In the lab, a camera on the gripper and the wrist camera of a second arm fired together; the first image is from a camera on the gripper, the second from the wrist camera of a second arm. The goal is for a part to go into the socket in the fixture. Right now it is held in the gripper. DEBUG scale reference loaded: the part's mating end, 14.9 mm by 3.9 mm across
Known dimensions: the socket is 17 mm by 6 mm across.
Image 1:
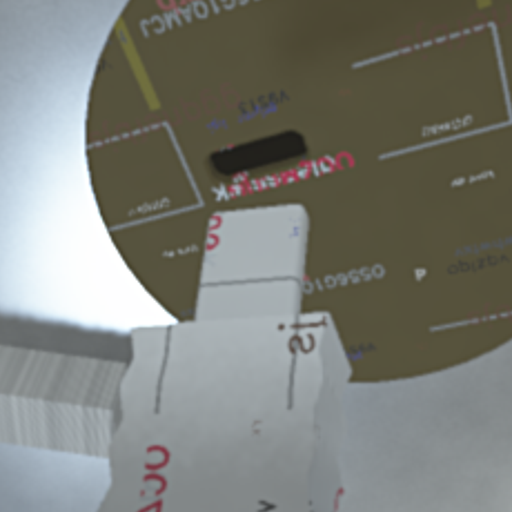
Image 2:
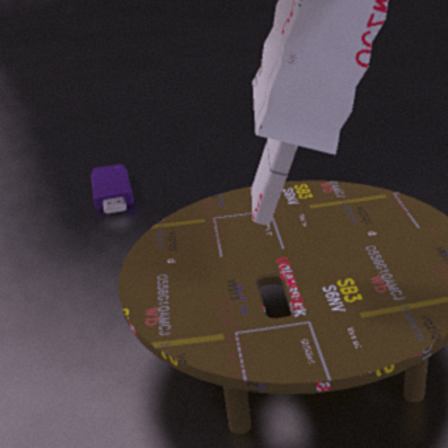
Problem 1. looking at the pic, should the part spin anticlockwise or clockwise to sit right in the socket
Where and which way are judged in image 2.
anticlockwise
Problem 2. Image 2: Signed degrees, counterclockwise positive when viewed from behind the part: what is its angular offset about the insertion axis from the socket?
-6
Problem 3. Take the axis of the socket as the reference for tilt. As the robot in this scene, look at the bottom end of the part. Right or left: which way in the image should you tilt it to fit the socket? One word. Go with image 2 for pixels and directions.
right
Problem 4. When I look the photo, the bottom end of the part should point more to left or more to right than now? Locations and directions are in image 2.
right
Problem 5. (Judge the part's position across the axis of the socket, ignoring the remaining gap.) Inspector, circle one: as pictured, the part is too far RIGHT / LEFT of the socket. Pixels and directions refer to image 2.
Left
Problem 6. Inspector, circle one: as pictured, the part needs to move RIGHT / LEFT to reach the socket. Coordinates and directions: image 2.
Right
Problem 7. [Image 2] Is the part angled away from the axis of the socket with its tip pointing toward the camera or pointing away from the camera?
Away
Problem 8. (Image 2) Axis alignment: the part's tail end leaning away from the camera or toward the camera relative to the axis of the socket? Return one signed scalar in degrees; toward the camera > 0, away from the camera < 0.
4
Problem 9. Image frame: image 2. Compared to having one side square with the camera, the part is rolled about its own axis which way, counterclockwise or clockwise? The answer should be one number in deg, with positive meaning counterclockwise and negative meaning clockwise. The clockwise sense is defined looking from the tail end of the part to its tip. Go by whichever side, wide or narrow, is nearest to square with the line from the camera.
11
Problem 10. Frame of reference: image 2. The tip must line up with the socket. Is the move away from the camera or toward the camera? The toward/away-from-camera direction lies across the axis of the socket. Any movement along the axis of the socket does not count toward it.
Toward
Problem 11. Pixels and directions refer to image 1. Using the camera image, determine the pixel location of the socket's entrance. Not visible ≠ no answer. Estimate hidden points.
(256, 159)
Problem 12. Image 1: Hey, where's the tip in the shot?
(259, 216)
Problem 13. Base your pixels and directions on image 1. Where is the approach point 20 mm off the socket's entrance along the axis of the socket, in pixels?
(240, 223)
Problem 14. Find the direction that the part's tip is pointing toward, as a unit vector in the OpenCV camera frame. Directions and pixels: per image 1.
[0.12, -0.90, 0.43]
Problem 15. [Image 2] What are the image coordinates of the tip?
(260, 206)
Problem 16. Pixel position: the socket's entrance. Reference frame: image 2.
(274, 294)
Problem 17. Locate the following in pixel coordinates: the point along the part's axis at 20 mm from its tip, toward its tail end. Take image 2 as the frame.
(286, 127)
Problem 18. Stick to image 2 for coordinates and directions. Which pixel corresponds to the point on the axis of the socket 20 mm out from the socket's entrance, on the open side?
(269, 219)
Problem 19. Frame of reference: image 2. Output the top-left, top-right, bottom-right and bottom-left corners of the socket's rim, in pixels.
(256, 276), (280, 273), (294, 314), (267, 318)
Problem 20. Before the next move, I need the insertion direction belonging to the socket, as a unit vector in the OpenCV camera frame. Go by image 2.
[0.06, 0.93, 0.36]
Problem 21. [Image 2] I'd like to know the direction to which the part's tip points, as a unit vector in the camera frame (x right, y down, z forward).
[-0.29, 0.88, 0.38]
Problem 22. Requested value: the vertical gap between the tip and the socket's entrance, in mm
22 mm
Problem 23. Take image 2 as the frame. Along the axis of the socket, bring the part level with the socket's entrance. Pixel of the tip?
(266, 286)
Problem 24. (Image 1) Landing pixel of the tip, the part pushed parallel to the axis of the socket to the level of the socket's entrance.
(274, 146)
